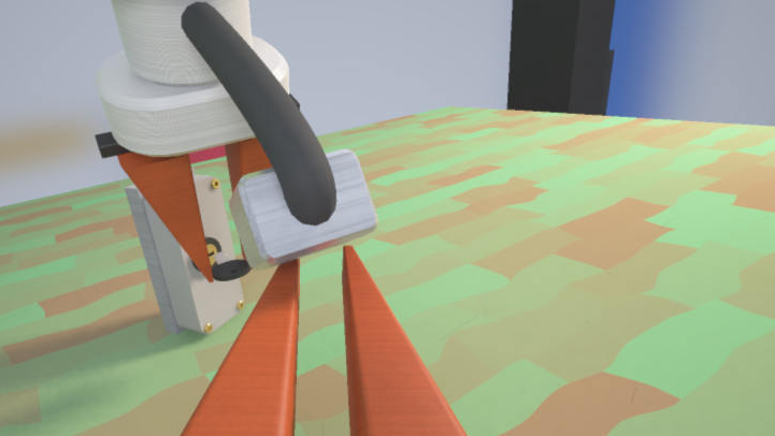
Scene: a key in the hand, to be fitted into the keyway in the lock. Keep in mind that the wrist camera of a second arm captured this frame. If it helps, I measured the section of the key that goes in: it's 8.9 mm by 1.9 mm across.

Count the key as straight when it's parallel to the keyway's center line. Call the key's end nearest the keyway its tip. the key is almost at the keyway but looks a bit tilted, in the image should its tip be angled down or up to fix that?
its tip should be angled down.
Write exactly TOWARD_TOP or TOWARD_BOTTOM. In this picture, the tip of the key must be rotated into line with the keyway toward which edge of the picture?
TOWARD_BOTTOM
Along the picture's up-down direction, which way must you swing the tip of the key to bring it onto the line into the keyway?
Downward
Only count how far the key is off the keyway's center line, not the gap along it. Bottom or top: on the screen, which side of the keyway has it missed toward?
top
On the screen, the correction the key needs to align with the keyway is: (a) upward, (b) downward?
(b) downward
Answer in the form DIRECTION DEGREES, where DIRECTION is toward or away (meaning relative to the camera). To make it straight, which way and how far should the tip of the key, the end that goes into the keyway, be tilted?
toward 30
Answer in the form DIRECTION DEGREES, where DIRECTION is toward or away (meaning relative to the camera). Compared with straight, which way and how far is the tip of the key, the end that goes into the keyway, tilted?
away 30
